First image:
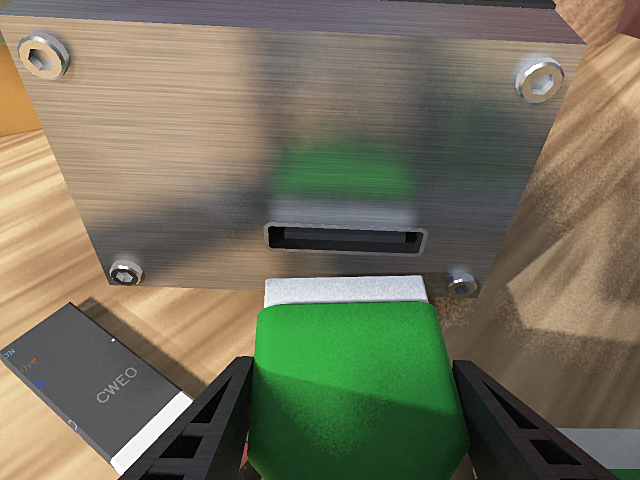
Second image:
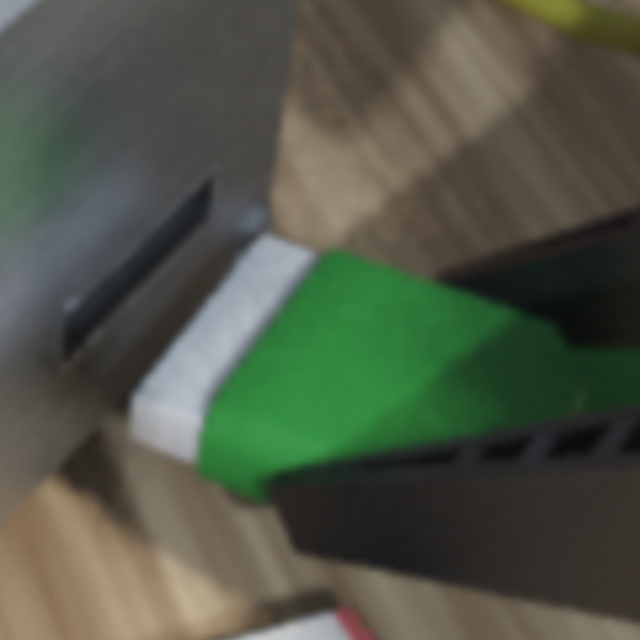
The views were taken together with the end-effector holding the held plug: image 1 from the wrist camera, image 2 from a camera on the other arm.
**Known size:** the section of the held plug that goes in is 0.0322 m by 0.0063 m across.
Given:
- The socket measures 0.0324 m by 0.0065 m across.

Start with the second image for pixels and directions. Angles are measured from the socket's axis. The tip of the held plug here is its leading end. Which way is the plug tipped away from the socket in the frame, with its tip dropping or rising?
dropping

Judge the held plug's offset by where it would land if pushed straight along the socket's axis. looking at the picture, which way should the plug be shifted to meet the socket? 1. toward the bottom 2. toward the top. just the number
2

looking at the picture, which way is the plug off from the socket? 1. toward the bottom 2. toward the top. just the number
1

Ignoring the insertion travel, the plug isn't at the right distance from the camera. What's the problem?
It's too far from the camera.

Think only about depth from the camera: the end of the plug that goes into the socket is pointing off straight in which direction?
Toward the camera
